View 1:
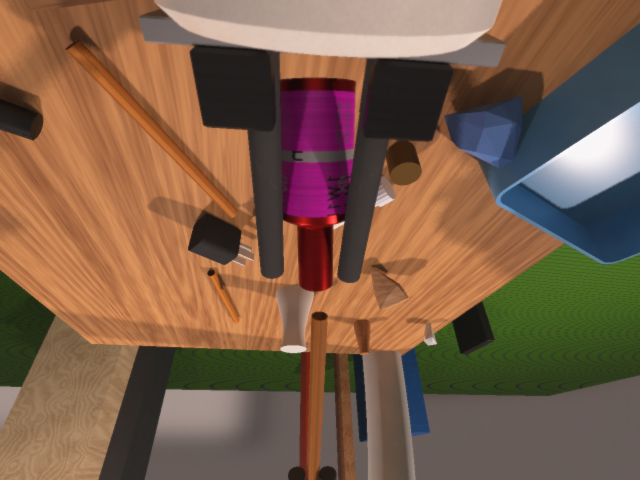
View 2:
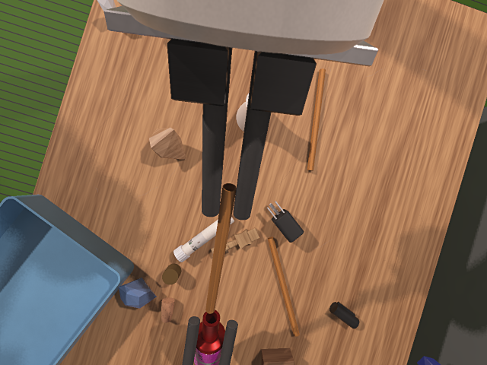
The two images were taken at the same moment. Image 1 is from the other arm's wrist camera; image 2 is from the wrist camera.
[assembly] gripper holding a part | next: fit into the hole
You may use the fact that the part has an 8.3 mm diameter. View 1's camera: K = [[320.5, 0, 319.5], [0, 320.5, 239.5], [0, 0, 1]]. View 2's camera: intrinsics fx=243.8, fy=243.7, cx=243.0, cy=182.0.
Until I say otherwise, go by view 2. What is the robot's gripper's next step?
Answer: Swing the part's back end 2.3° to the left, pivoting on its tip. Shift the part 1.8 mm to the right and 1.3 mm further from the camera. Then guide it straight in.
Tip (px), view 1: (319, 315)
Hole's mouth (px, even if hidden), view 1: (315, 283)
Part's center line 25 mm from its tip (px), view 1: (317, 355)
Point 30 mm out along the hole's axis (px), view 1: (316, 334)
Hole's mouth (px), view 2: (211, 317)
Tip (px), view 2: (210, 309)
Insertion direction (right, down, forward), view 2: [-0.12, 0.82, 0.56]
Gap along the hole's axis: 17.8 mm
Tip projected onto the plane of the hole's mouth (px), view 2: (209, 318)
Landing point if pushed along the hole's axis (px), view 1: (319, 284)
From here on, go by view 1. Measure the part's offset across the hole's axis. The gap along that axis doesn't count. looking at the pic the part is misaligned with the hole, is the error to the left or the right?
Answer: to the right
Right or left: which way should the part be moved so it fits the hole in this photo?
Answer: left
